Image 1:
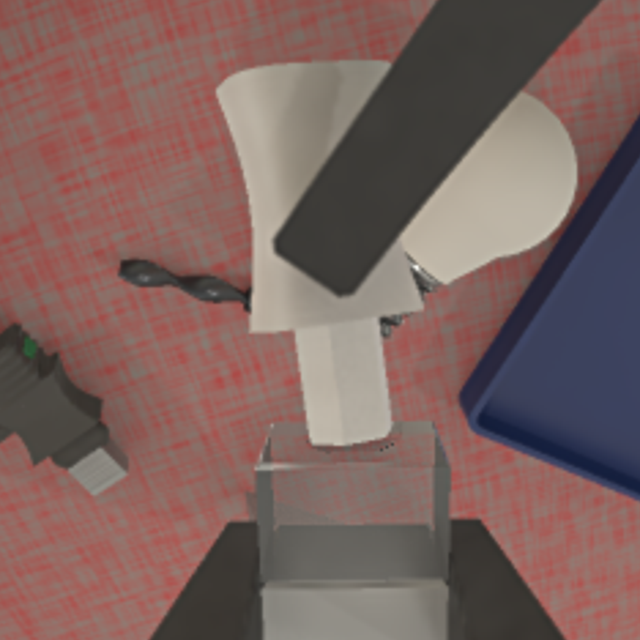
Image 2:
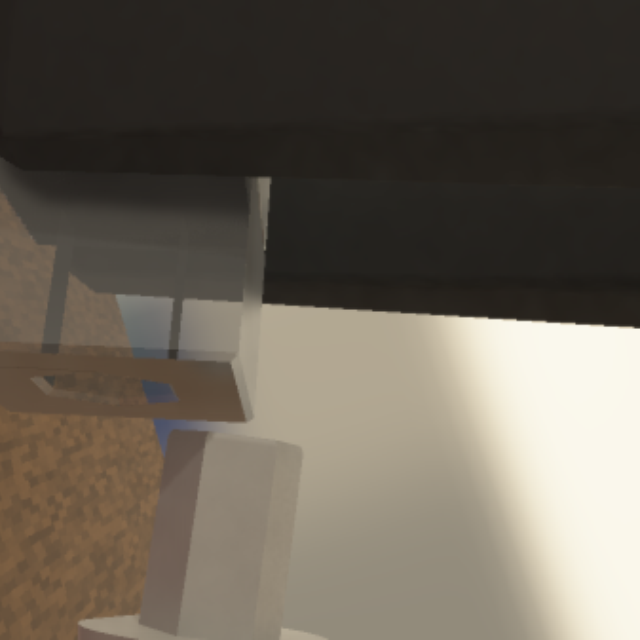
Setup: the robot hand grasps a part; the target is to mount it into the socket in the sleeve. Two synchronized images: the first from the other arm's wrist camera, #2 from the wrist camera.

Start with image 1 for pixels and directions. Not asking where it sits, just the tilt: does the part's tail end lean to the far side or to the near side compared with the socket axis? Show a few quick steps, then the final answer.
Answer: If it were straight, the part would be seen about 75° from end-on
It's seen about 80° from end-on
Its tail end leans 80 - 75 = 5° to the far side, so its tip points to the near side
=> far side
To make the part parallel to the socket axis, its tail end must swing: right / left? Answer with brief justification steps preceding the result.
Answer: Tip at (352,436)
30 mm back along its center line: (304,86)
If it were straight, that would be at (346,78)
The difference has a component of 42.6 px left
At about 12.3 px/mm, that's 42.6 / 12.3 = 3.5 mm
Its tail end leans asin(3.5 / 30) = 7° that way, so its tip points right
=> right
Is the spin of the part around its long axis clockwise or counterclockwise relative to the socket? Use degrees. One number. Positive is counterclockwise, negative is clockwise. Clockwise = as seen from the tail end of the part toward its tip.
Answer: +21
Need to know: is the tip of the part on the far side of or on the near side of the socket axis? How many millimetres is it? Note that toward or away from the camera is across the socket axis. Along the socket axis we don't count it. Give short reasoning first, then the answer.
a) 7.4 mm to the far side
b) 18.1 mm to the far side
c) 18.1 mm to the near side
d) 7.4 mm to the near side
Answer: Image 1: tip at (352,436), socket at (352,440)
Image 2: tip at (237,437), socket at (107,390)
Let g be the gap along the axis, d the offset away from image 1's camera, and s the offset to the right in image 1
s ≈ 0.0 mm
In image 1 it looks 0.3 mm out along the axis: 0.97 g + 0.26 d = 0.3
In image 2 it looks 7.3 mm across the axis (right is positive): -0.98 d - 0.19 s = 7.3
Solving: g = 2.3 mm, d = -7.4 mm
=> d
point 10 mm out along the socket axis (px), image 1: (350,334)
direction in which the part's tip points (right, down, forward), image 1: [0.13, 0.96, 0.26]
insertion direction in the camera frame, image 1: [0.02, 0.94, 0.33]
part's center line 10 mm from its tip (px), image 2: (209,631)
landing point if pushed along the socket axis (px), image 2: (240,396)
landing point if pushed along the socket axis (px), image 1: (352,462)
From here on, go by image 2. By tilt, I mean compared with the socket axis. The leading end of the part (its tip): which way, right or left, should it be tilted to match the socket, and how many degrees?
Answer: Left, 3°
